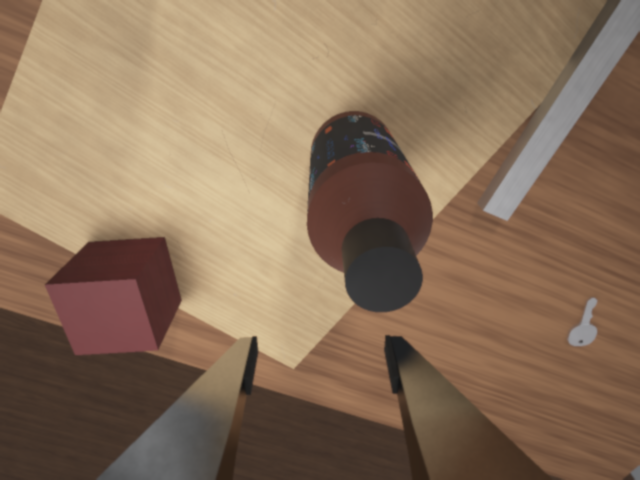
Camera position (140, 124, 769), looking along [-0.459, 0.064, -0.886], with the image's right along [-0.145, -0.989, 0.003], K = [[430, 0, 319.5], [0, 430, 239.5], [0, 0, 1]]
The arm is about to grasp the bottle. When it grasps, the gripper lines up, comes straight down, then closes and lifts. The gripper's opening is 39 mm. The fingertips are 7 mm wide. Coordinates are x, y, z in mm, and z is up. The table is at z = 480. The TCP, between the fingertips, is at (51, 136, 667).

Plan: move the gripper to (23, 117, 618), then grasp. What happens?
The fingers miss it, and close on air.
